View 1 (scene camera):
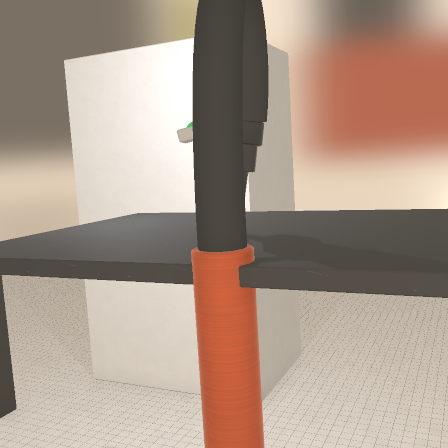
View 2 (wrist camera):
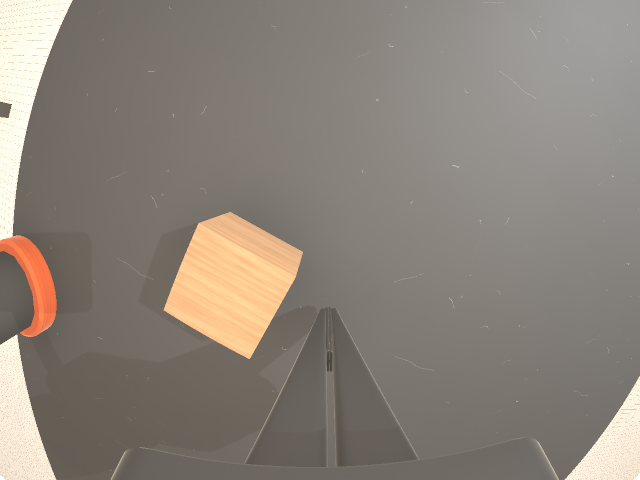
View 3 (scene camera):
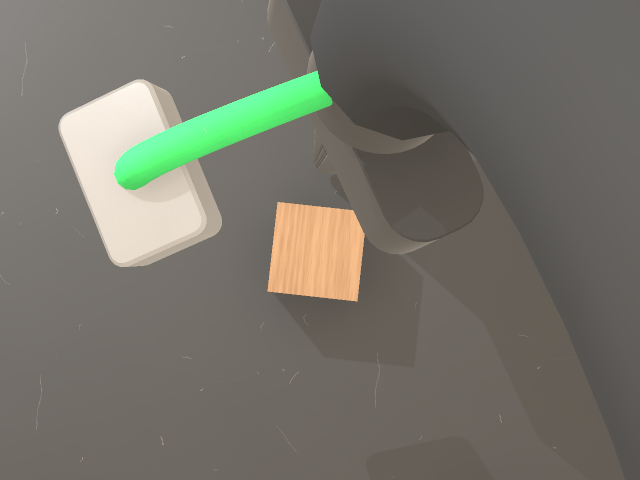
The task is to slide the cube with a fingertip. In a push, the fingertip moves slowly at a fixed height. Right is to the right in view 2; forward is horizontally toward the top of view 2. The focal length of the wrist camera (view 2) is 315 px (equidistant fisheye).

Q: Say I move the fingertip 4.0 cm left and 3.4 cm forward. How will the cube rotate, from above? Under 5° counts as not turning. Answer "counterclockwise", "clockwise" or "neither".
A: counterclockwise

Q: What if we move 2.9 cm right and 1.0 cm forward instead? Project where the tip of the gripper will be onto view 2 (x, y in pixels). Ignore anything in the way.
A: (379, 301)

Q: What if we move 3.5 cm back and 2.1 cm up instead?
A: (328, 386)

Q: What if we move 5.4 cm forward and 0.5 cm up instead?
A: (329, 225)

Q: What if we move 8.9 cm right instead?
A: (469, 311)

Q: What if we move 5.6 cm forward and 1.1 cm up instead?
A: (329, 222)

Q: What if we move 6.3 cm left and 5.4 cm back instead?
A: (232, 385)
